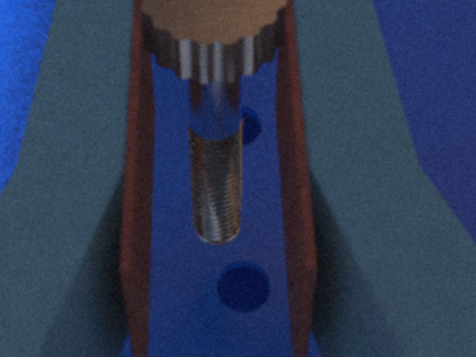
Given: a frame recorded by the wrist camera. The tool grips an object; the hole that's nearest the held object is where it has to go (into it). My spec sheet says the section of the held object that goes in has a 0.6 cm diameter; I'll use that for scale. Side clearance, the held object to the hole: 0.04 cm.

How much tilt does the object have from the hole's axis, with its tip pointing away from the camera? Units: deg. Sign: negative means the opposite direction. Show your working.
If it were straight, the object would be seen about 27° from end-on
It's seen about 31° from end-on
Its back end leans 31 - 27 = 4° farther from the camera, so its tip points closer to the camera
Answer: -4

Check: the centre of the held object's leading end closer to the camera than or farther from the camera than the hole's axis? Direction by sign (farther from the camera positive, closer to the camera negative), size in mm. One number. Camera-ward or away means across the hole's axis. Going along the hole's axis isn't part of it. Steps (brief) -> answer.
Tip at (217, 224), hole at (243, 286)
Gap along the axis ≈ 9.8 mm
Pushed straight in, it lands at (218, 260)
Its miss has a component of 25.9 px farther from the camera
Scale that way ≈ 7.5 px/mm
Offset = 25.9 / 7.5 = 3.5 mm
Answer: 3.5

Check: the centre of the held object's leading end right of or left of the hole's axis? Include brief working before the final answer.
Tip at (217, 224), hole at (243, 286)
Gap along the axis ≈ 9.8 mm
Pushed straight in, it lands at (218, 260)
Its miss has a component of 24.2 px left
Scale that way ≈ 7.82 px/mm
Offset = 24.2 / 7.82 = 3.1 mm
Answer: Left
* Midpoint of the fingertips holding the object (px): (213, 43)
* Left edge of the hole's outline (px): (216, 286)
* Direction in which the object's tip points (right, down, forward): [0.02, 0.73, 0.68]
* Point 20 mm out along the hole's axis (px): (243, 209)
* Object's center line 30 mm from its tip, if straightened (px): (211, 84)
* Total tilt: 3°
